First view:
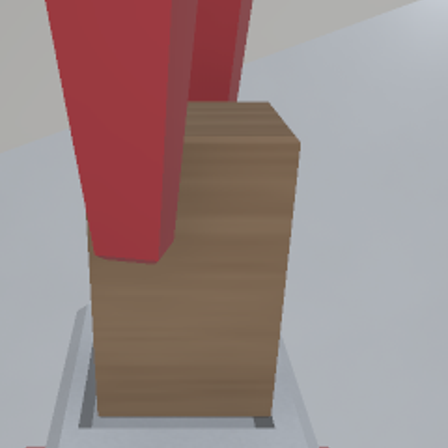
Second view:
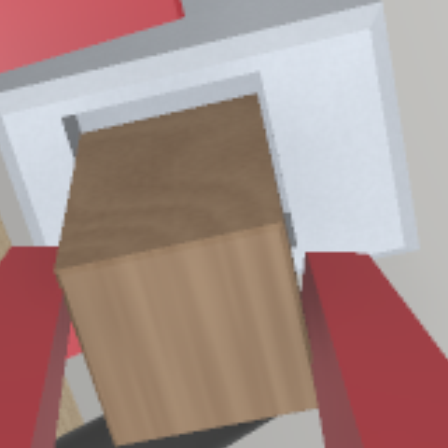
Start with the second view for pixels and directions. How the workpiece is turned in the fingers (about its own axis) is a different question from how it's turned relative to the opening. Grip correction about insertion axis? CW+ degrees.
+15°
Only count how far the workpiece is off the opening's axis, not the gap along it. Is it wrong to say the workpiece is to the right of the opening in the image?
No
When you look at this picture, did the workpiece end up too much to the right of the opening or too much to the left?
right
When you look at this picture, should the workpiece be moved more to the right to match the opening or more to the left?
left
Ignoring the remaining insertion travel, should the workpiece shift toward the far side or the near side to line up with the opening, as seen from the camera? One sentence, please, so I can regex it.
It should shift toward the near side.
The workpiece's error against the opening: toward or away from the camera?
Away
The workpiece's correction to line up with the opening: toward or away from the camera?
Toward
